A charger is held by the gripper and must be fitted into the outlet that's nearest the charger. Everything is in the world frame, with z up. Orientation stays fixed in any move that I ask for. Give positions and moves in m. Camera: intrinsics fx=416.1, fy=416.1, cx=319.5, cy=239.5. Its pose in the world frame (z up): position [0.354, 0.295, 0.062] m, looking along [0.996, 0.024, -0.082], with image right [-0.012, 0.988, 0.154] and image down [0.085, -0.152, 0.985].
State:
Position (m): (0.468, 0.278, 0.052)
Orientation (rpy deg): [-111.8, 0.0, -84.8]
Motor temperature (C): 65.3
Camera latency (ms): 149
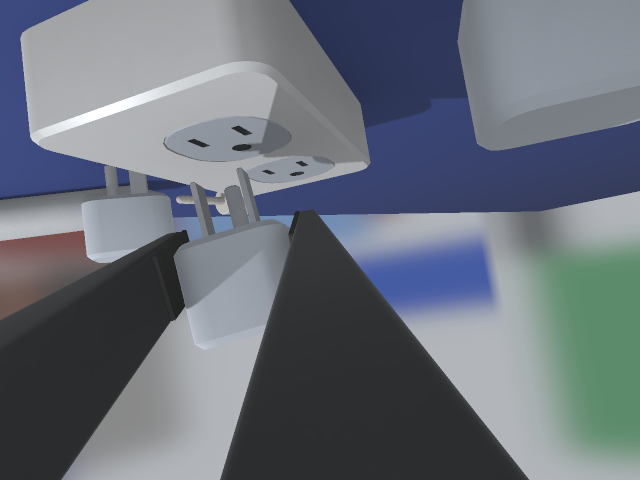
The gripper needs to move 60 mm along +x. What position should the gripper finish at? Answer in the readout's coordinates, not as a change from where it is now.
(0.528, 0.278, 0.052)
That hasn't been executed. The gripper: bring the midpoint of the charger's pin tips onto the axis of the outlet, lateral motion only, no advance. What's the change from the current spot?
(-0.006, 0.004, 0.000)
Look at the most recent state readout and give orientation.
[-111.8, 0.0, -84.8]
